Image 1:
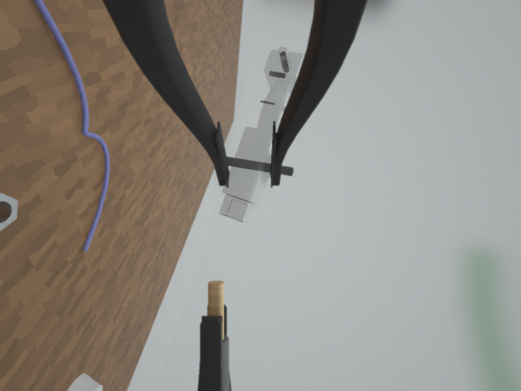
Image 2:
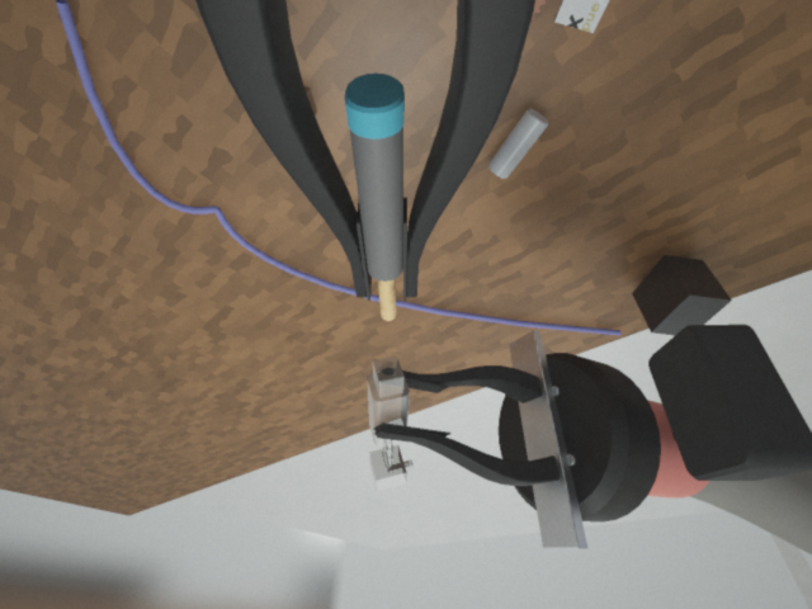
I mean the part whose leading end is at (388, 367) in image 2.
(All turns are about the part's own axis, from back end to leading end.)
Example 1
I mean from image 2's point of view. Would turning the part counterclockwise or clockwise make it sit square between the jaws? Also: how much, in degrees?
Clockwise, 16°
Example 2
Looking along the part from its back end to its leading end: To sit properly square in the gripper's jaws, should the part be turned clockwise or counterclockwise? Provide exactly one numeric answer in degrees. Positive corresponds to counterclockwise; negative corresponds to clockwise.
16
